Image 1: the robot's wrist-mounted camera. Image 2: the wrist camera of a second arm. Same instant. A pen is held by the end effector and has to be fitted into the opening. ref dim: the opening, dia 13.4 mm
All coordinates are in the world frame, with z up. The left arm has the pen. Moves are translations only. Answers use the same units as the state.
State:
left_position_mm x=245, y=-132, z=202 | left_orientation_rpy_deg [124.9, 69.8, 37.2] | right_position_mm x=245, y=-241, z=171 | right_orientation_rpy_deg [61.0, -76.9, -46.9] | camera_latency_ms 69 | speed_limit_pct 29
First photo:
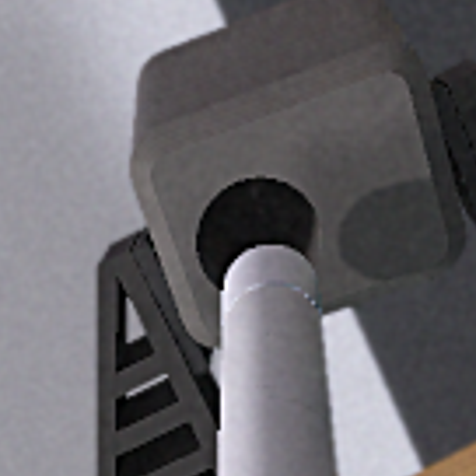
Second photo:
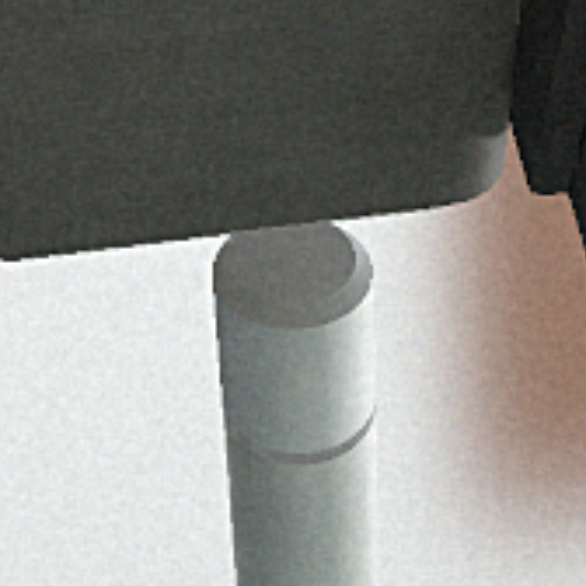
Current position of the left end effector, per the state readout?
x=245, y=-132, z=202
